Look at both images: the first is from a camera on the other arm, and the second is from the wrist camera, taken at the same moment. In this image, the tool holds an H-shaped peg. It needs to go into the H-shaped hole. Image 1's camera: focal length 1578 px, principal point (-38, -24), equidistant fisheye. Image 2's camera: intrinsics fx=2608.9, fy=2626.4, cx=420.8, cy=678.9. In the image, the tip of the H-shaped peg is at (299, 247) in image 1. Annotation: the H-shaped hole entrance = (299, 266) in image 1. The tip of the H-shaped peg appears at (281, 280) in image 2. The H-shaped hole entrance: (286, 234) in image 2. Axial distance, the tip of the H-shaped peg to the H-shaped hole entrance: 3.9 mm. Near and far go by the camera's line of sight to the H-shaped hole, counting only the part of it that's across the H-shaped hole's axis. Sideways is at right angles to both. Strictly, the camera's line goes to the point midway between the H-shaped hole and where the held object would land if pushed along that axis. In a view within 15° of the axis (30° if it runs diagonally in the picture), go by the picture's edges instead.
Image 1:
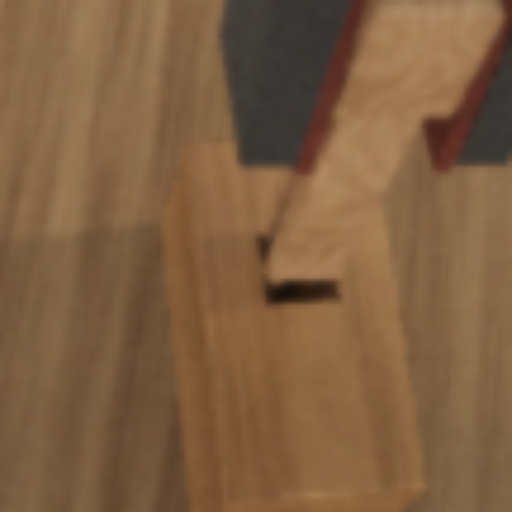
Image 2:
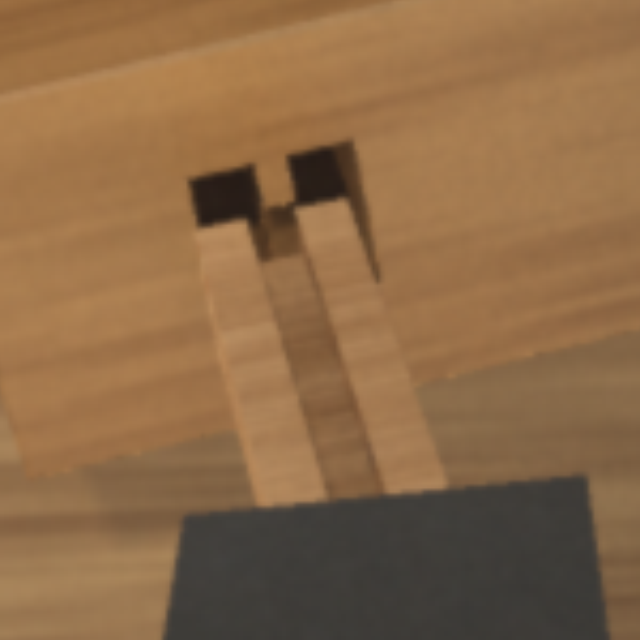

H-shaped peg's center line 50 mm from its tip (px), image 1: (389, 51)
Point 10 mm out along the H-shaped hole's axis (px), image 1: (315, 235)
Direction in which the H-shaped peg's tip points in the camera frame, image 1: [0.01, 0.54, 0.84]
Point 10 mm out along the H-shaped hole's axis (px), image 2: (313, 322)
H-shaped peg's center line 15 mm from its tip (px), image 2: (326, 427)
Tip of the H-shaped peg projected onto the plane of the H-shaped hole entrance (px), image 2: (271, 246)
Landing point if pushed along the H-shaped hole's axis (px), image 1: (293, 259)
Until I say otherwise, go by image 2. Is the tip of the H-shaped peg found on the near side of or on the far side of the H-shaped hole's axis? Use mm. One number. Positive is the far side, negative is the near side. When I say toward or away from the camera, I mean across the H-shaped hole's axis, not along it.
0.5
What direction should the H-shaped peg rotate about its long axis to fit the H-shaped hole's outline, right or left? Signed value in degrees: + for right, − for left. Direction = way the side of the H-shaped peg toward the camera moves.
-2
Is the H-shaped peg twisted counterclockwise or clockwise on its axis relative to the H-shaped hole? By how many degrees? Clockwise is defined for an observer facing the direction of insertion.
Clockwise, 2 degrees
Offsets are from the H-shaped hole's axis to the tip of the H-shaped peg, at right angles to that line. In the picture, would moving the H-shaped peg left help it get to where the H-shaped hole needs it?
No
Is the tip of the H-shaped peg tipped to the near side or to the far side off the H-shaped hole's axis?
Near side
